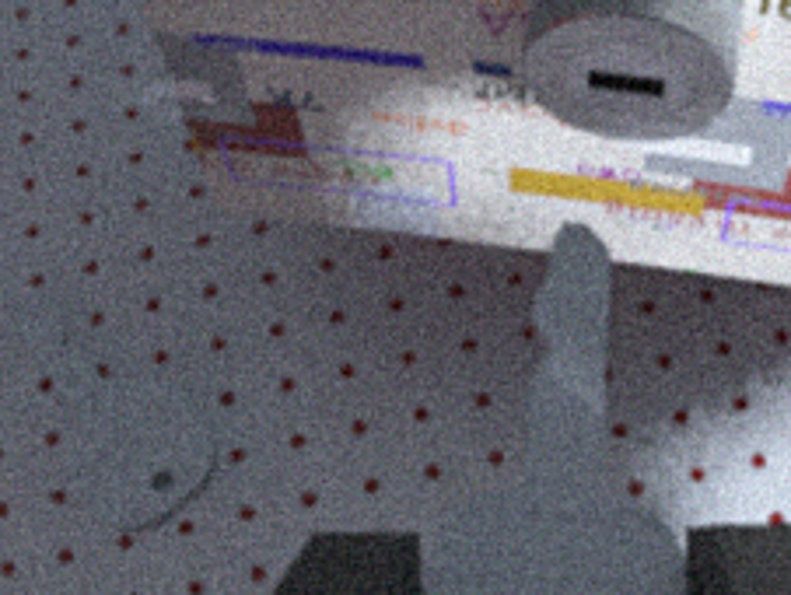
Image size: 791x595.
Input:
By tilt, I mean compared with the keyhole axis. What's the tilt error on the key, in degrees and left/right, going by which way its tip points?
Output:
5° left
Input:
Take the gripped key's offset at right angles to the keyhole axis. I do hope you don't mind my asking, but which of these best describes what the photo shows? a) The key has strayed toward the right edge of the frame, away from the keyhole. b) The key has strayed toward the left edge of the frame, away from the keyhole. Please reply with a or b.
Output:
b
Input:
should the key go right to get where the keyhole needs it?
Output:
yes
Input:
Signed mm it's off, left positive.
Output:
3.1 mm
